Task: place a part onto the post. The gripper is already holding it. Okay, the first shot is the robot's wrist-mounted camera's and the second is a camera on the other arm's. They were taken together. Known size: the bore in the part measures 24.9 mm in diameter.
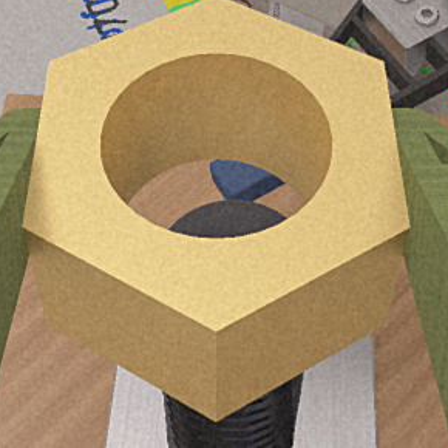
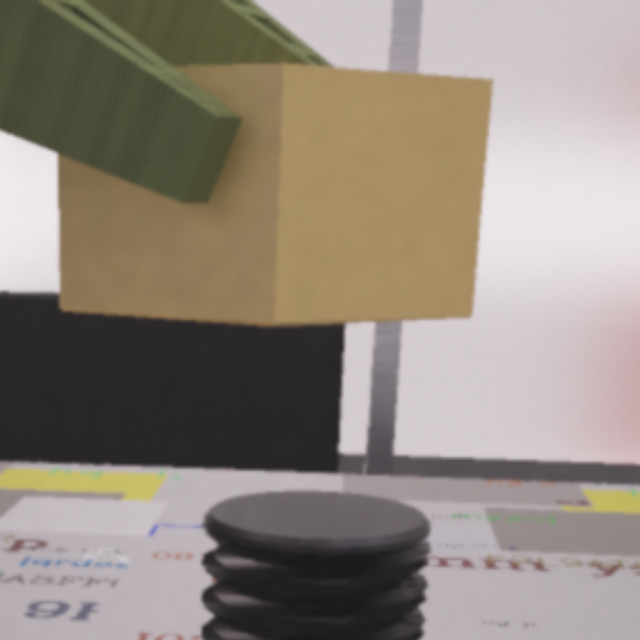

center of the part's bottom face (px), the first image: [216, 241]
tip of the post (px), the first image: [233, 265]
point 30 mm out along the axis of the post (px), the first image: [236, 135]
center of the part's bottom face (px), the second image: [260, 304]
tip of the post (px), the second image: [317, 512]
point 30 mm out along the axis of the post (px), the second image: [331, 198]
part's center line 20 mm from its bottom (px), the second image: [267, 87]
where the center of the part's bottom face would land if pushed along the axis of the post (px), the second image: [254, 498]
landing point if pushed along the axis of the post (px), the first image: [216, 319]
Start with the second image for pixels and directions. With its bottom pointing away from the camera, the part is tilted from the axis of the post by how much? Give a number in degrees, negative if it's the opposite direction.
0
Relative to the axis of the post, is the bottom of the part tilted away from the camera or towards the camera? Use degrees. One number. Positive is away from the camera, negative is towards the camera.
0
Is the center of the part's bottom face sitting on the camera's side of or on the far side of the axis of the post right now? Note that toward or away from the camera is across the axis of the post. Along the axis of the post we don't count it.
far side
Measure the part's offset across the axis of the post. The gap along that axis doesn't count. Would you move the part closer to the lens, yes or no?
Yes
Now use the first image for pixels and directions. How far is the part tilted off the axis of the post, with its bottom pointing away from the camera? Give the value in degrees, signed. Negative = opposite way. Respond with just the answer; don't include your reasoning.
0
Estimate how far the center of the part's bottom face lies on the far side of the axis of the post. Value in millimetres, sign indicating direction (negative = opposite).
-8.4
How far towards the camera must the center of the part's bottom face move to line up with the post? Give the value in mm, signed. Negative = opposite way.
-8.4
